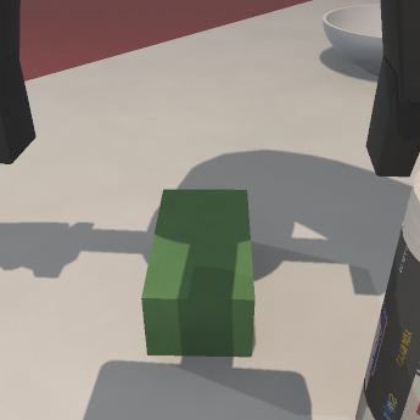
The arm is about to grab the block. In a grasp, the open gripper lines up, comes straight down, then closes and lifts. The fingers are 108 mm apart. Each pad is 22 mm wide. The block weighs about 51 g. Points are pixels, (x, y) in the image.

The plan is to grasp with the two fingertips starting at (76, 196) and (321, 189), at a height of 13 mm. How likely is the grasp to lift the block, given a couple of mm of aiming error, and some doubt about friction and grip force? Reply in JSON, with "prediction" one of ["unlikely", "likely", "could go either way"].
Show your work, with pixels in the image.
Way in: clear.
Between the pads: nothing. They close 5 mm to the side of it.
Answer: {"prediction": "unlikely"}
